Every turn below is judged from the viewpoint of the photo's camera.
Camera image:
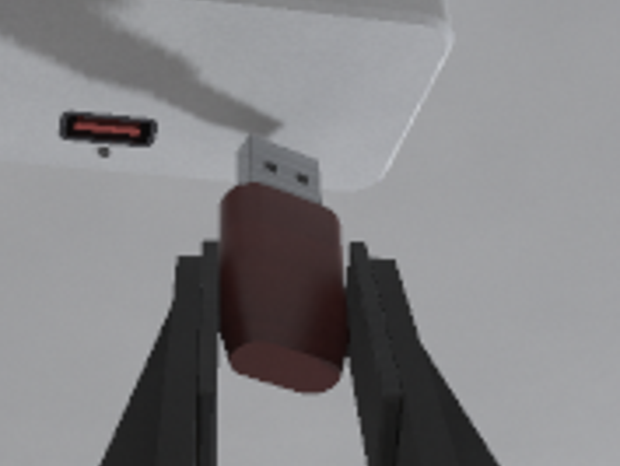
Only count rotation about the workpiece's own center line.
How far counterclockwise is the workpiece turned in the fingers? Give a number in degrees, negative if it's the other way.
-26
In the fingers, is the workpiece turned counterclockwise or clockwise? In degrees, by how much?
26° clockwise
